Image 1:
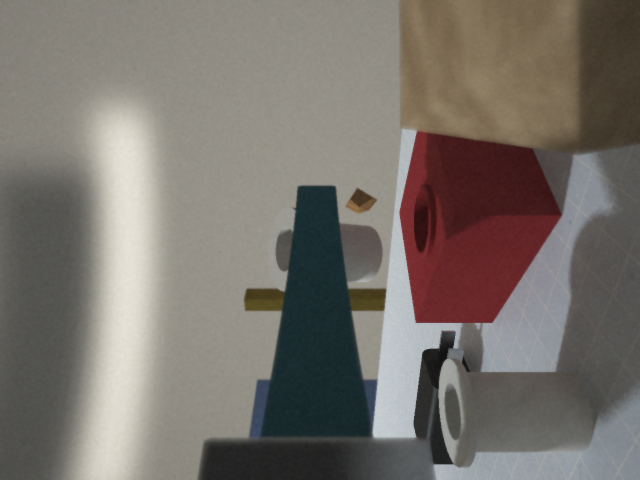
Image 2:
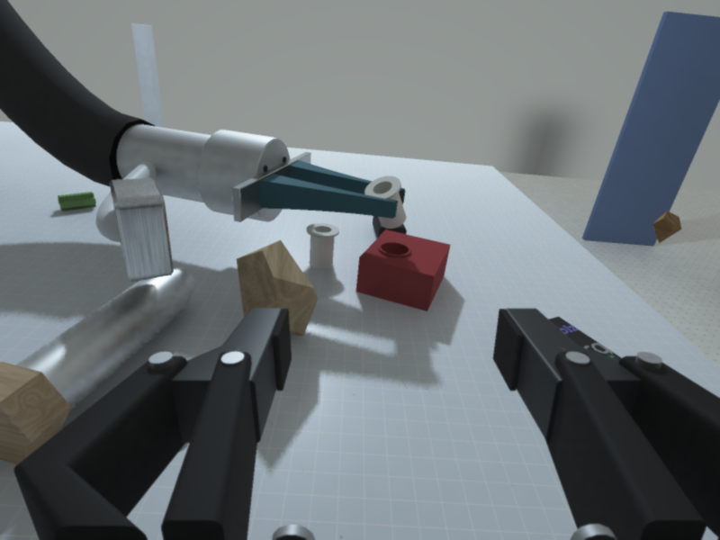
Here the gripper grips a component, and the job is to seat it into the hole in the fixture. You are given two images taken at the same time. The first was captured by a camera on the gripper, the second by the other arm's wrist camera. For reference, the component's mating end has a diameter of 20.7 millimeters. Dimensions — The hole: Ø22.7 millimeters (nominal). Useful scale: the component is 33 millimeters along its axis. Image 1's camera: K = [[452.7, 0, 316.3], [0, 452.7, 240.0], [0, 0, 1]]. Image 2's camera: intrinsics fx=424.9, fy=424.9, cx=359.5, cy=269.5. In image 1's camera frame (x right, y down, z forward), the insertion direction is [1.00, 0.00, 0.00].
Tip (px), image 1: (365, 253)
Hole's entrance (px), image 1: (420, 221)
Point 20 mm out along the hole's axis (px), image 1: (364, 221)
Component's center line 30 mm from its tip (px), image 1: (291, 249)
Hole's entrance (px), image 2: (394, 248)
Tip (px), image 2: (393, 219)
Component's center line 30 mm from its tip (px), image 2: (383, 190)
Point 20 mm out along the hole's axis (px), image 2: (398, 224)
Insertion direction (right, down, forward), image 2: [-0.09, 0.88, 0.46]
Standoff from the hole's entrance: 19.5 mm
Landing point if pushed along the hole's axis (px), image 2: (390, 241)
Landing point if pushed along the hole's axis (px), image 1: (418, 253)

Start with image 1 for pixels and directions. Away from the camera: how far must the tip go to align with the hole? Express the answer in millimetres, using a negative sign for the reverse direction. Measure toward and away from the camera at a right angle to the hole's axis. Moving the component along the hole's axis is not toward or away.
-3.9

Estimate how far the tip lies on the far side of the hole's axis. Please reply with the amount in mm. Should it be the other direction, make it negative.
3.9

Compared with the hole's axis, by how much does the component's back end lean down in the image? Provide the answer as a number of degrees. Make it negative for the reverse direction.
-3.8

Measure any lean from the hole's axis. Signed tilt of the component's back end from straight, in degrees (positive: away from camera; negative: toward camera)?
-29.6°

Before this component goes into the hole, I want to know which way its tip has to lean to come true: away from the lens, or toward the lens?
Toward the lens

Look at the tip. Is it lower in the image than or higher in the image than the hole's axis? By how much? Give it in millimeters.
Lower, 11.8 mm

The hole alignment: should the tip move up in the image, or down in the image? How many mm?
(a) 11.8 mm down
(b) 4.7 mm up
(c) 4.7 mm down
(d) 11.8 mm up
d

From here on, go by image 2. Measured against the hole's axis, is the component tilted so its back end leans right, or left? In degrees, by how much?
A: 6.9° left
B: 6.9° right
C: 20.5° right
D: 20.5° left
D

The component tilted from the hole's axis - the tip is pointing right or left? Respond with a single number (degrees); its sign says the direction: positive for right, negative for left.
20.5
